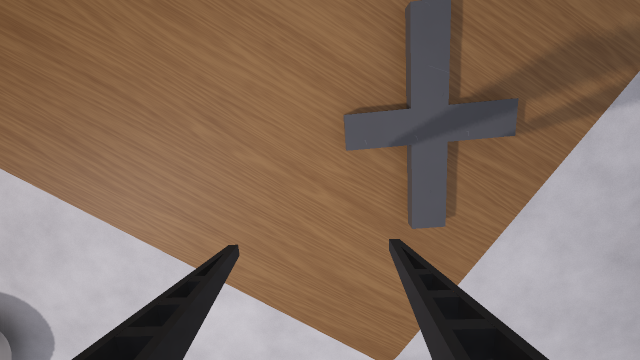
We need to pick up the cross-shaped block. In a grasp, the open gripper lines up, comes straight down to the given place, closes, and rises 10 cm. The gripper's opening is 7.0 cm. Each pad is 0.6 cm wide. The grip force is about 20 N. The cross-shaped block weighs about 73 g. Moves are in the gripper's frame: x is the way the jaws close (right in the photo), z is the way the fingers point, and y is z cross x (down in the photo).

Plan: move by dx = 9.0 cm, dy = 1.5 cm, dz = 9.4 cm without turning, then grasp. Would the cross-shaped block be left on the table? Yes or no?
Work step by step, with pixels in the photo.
Open fingertips: (387, 204) and (475, 200)
Their height above the table: 0.6 cm
Way in: clear.
The fingers overlap it by 0.6 cm from their tips.
Width at the pads: 2.6 cm
Once gripped, the pads press on it head-on.
Weight: about 73 g
Center of mass: (426, 124), 6.2 cm horizontally from the middle of where it's gripped
The pads can hold that.
Answer: No
